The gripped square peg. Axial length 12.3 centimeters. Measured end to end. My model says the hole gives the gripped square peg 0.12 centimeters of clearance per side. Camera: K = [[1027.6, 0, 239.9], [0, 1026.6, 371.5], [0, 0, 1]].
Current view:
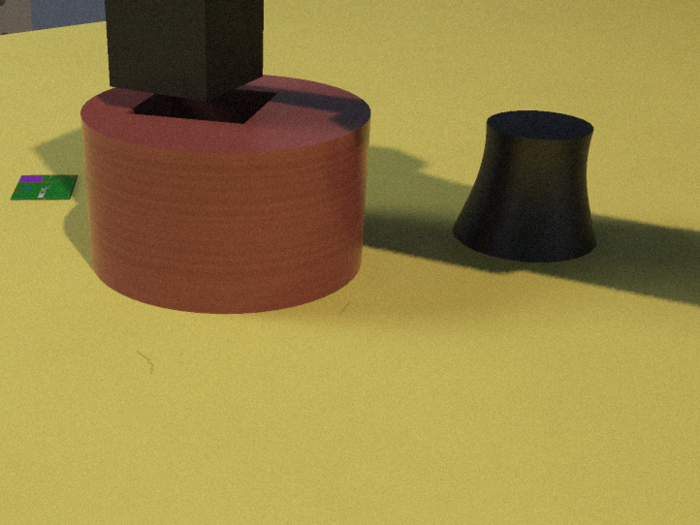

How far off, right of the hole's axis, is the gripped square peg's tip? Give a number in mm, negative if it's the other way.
-5.8
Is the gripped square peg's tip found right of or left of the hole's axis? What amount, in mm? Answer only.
left, 5.8 mm
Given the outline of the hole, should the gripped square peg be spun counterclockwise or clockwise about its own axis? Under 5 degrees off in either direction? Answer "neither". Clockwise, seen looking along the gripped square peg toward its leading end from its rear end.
counterclockwise
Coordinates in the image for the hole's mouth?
(204, 102)
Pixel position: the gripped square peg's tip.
(187, 81)
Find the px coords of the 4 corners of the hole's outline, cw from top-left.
(127, 112), (170, 84), (276, 92), (242, 123)
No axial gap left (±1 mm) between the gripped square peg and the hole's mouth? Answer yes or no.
no
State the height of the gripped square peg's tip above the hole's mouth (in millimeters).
7.6 mm
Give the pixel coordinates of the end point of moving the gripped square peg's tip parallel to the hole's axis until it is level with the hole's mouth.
(188, 103)
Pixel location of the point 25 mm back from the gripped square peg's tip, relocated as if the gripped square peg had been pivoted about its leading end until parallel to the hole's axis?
(185, 6)
